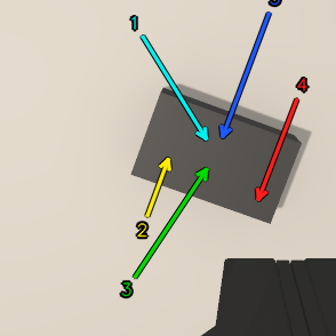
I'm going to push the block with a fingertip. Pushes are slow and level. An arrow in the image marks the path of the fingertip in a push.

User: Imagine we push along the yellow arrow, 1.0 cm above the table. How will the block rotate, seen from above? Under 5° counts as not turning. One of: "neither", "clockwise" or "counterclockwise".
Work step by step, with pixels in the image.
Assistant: The push goes from [147, 215] to [168, 159].
In the image, it goes mostly up.
The center of mass is at [215, 154].
The push's line passes left of the center of mass.
Pushing up, left of the center of mass, turns it clockwise.
Answer: clockwise
